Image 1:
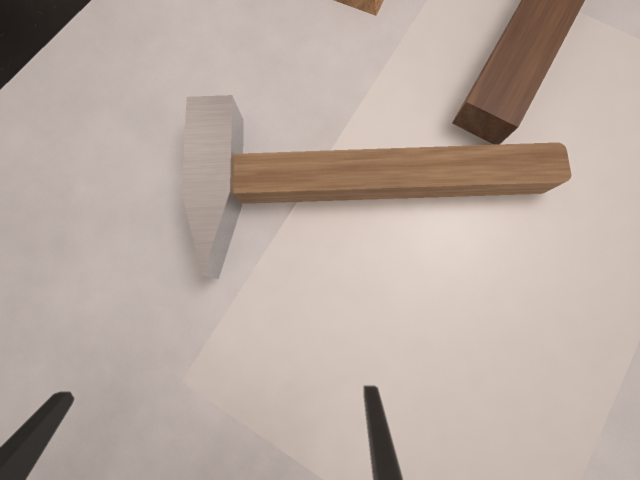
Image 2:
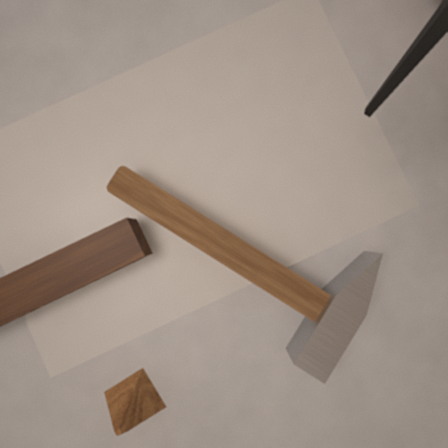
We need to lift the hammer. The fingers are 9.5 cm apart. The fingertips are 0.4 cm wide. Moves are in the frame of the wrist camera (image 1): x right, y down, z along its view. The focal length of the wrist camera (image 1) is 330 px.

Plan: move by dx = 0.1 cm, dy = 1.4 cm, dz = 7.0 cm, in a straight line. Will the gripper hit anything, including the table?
No.

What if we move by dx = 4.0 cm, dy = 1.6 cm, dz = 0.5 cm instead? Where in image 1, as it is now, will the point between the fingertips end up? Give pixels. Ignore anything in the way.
(339, 433)

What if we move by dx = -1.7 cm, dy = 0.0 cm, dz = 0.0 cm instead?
(163, 392)

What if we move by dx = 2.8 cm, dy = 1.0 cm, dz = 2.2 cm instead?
(304, 390)

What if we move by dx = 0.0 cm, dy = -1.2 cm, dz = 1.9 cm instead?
(232, 337)

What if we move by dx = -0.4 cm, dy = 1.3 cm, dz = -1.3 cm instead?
(190, 459)

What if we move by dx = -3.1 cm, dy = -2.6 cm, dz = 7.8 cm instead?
(204, 282)

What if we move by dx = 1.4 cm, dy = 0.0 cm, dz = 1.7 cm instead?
(268, 371)

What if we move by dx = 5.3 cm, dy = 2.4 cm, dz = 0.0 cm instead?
(379, 465)
